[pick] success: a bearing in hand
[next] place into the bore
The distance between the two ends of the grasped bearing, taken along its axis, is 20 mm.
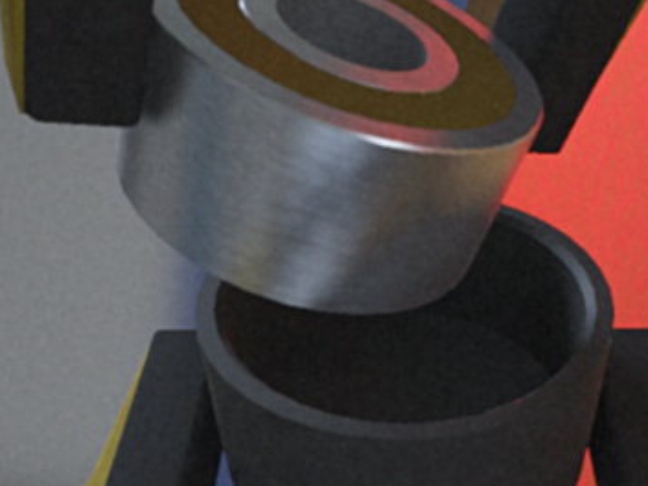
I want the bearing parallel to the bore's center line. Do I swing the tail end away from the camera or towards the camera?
away
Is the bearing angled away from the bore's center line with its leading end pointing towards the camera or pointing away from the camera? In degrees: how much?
away, 4 degrees
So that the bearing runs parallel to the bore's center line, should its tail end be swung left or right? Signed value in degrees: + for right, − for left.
-19
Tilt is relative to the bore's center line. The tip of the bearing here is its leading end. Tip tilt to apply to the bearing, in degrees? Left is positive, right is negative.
-19°
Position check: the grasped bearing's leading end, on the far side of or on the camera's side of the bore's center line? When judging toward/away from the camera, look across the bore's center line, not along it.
far side
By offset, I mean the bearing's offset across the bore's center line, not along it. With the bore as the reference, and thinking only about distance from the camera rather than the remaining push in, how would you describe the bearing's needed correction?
Closer to the camera
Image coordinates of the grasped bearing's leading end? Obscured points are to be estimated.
(306,189)
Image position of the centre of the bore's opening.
(405,290)
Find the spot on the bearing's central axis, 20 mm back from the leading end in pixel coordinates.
(353,32)
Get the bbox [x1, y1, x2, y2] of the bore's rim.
[222, 200, 587, 415]
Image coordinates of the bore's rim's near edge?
(420,416)
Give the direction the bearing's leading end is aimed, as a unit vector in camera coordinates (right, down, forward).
[-0.33, 0.66, 0.67]
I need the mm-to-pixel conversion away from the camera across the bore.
4.7
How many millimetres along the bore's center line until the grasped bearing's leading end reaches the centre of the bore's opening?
9.7 mm
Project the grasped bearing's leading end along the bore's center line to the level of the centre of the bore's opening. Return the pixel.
(313,256)
